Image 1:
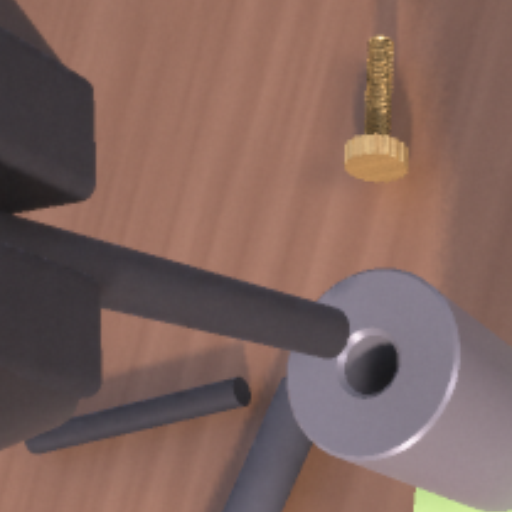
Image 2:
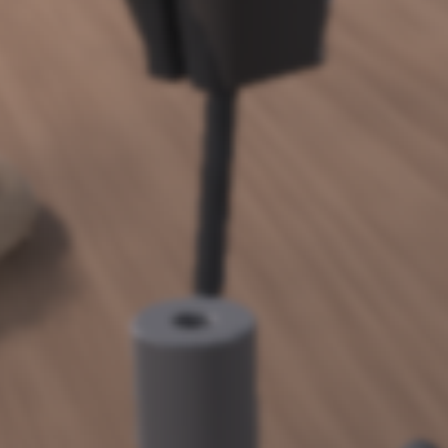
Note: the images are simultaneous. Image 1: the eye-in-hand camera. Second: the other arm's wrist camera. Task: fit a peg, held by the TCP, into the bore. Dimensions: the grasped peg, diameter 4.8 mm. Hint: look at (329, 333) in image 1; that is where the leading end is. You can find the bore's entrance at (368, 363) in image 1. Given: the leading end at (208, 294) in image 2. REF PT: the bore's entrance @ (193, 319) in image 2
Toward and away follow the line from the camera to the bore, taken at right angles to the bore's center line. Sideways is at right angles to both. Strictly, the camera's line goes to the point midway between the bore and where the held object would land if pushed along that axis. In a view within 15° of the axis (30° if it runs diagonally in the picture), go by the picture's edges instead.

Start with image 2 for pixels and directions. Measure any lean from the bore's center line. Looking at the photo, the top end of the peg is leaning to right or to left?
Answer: right

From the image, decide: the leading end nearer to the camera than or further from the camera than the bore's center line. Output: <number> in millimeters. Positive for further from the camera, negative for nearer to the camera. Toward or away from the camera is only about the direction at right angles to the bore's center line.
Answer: -0.8

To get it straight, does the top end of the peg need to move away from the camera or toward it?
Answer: Toward

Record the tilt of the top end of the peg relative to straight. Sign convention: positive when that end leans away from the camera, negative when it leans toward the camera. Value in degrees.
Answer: 10°
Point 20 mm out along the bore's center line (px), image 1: (244, 294)
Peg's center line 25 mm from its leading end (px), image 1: (105, 275)
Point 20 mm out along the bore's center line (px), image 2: (188, 193)
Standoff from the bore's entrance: 4.3 mm
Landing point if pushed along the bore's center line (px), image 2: (209, 321)
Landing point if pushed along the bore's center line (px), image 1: (353, 346)

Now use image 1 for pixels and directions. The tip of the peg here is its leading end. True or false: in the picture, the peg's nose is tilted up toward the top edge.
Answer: True
